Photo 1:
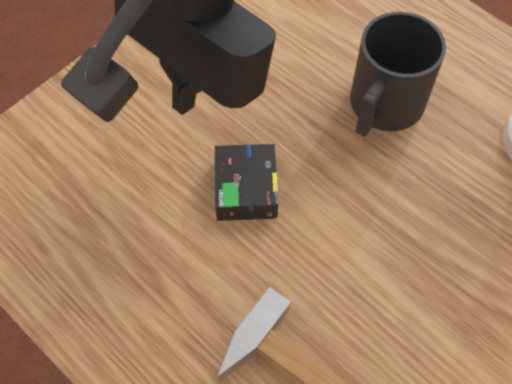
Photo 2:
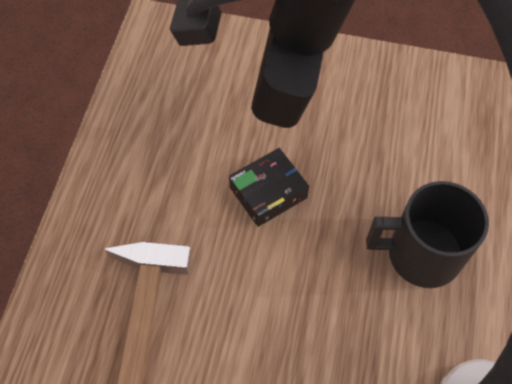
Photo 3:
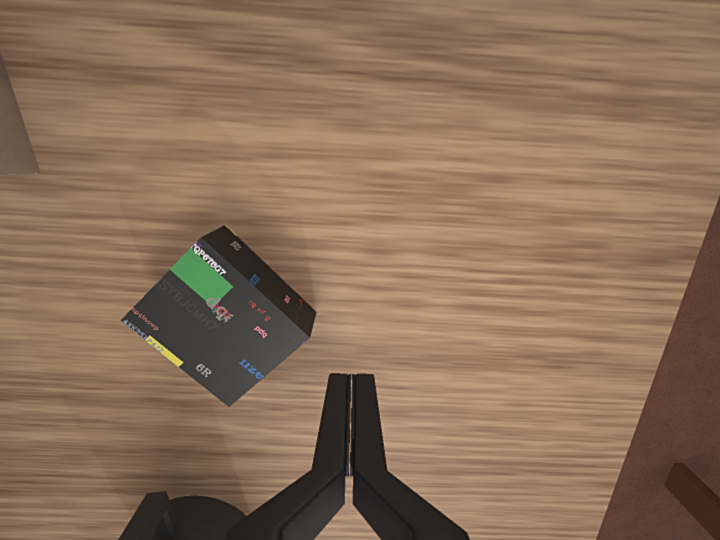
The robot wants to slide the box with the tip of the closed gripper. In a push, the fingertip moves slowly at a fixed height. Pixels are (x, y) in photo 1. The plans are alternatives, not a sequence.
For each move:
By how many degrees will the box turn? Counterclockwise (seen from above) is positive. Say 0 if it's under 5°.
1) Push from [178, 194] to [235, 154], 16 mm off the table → -34
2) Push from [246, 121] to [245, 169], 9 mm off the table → 0
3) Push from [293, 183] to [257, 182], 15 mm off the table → 0
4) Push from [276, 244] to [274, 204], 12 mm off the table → 19
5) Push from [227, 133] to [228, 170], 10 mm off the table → 19
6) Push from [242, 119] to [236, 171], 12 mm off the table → 15
